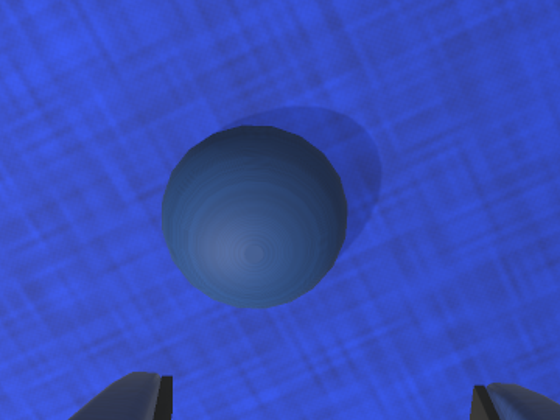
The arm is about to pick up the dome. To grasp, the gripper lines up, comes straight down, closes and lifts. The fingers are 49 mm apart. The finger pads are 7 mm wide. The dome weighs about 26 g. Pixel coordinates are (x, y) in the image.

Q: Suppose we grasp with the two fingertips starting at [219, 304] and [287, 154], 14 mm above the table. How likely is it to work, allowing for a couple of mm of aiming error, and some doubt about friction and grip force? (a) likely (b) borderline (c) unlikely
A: b
